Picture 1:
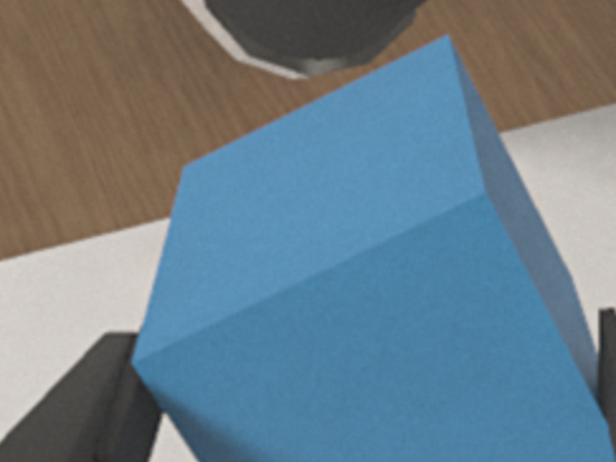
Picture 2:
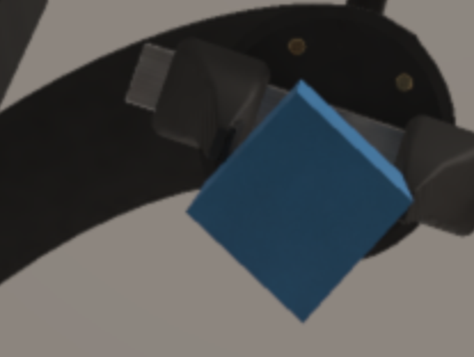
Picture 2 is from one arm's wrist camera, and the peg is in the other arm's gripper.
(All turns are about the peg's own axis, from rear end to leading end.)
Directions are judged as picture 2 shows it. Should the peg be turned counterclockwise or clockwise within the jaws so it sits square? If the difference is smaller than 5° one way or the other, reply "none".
Counterclockwise
